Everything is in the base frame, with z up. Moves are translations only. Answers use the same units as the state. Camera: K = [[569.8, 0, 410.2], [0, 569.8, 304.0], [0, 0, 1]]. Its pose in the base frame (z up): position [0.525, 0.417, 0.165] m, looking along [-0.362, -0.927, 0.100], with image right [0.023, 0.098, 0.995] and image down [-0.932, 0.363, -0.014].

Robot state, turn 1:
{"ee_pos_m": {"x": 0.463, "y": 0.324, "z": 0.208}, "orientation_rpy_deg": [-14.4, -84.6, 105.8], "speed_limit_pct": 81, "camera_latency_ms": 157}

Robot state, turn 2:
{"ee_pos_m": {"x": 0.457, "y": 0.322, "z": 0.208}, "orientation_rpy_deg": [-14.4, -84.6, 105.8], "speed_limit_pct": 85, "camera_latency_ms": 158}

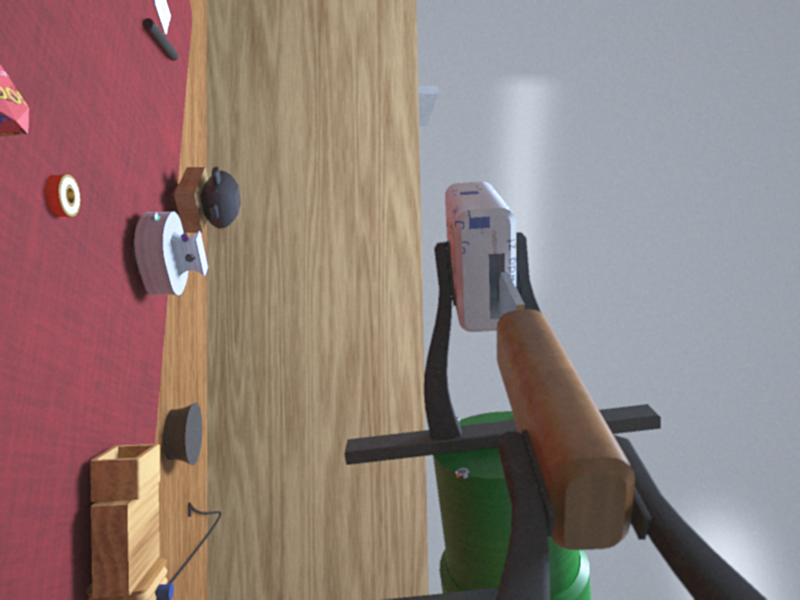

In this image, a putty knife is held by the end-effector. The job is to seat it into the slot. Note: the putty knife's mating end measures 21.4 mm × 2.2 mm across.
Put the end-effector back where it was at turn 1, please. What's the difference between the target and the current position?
{"x": 0.006, "y": 0.002, "z": 0.000}
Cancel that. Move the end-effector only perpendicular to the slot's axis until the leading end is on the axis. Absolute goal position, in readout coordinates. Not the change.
{"x": 0.457, "y": 0.322, "z": 0.208}
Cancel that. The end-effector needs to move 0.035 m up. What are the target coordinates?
{"x": 0.457, "y": 0.322, "z": 0.243}
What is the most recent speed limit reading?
85%
